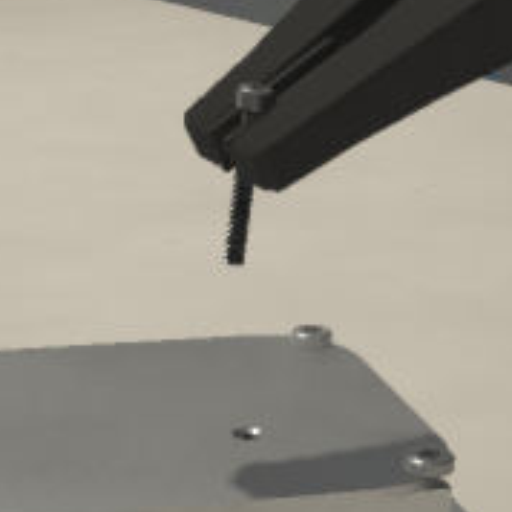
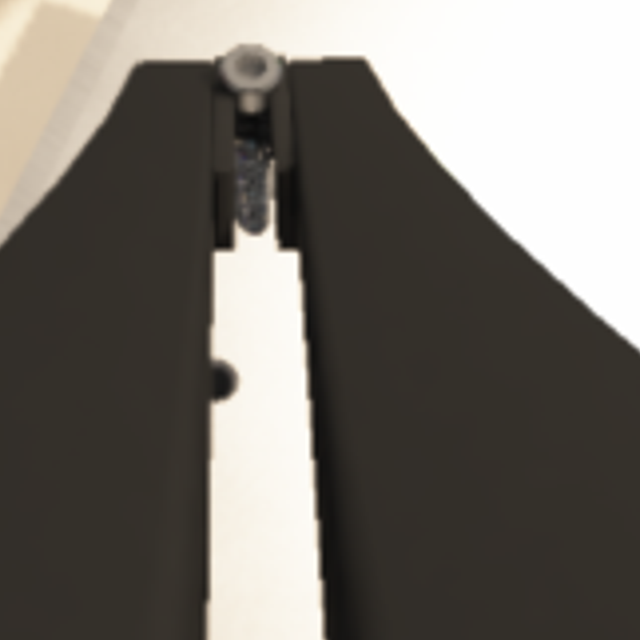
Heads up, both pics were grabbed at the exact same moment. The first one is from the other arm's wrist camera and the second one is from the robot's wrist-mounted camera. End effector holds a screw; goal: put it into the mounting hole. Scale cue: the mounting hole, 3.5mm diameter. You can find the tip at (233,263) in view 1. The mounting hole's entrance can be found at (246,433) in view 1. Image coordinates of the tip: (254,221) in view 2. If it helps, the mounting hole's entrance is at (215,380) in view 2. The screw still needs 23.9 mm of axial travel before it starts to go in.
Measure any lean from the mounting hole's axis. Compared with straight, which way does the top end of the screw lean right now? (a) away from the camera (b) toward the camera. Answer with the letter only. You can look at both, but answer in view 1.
b
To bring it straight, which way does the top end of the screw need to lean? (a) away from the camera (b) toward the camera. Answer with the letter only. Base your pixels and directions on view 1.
a
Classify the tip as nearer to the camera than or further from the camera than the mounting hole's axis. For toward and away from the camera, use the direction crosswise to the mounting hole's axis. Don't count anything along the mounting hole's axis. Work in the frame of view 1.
further
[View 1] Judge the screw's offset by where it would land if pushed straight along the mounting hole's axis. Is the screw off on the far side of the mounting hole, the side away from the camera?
Yes
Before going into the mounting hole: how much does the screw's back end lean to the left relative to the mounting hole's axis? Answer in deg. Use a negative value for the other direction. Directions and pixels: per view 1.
-7
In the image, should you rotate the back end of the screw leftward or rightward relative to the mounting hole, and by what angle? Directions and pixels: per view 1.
Leftward, 7°
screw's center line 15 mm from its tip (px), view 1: (248,151)
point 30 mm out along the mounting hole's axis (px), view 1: (248,219)
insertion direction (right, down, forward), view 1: [-0.03, 0.91, 0.41]
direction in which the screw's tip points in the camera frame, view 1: [-0.16, 0.89, 0.43]
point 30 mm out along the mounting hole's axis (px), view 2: (241,192)
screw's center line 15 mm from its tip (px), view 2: (252,125)
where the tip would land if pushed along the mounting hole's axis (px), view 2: (233,367)
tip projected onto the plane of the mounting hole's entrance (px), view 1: (232,431)
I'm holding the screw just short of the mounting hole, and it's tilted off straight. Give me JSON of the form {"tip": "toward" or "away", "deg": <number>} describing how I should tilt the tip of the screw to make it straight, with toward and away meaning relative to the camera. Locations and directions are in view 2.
{"tip": "toward", "deg": 5}
